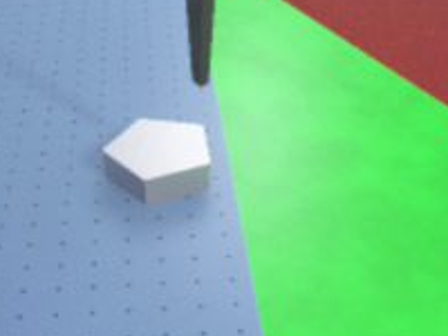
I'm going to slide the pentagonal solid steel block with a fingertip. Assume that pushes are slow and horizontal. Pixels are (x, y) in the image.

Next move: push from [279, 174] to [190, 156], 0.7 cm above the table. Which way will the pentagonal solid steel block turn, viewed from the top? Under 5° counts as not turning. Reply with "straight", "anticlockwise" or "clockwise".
anticlockwise
